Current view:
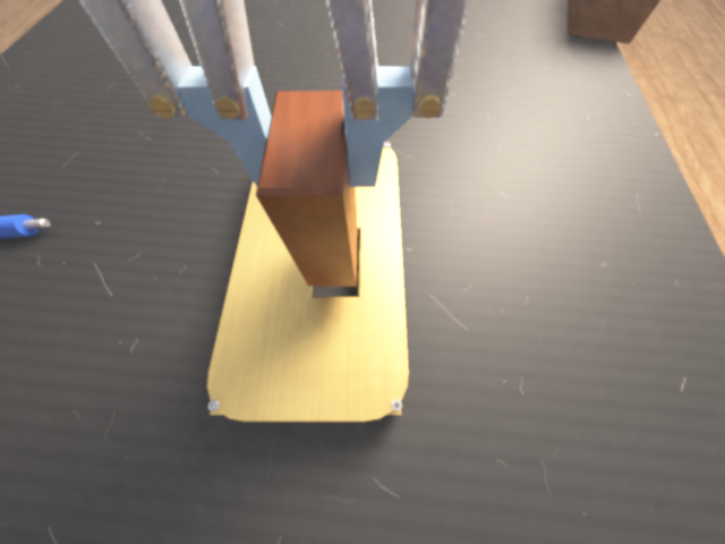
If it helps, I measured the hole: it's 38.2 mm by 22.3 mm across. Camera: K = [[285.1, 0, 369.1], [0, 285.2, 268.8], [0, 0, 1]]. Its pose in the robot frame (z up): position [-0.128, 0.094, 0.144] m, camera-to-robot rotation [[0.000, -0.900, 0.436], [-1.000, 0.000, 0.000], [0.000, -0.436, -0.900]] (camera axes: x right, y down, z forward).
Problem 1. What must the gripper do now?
It's lined up and straight, so push it straight in.
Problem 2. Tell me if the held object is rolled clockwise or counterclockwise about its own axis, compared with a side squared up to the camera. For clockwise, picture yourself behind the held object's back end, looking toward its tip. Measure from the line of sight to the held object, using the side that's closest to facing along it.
Clockwise
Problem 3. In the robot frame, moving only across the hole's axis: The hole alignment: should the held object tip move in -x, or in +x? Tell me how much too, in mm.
+x, 0.1 mm
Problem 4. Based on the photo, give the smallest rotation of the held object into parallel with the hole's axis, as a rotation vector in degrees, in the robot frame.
[0, 2, 0]
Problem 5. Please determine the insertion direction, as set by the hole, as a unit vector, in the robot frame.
[0.00, 0.00, -1.00]
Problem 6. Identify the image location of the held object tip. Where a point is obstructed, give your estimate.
(334, 250)
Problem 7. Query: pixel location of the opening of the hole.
(336, 260)
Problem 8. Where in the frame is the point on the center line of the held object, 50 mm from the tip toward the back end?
(315, 175)
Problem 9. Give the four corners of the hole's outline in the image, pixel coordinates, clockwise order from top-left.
(317, 228), (359, 228), (358, 296), (311, 296)
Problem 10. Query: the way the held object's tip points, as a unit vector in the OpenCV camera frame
[0.01, 0.40, 0.92]
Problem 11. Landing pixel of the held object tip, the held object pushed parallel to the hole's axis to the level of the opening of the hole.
(336, 260)
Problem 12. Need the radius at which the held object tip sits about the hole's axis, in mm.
0.1 mm
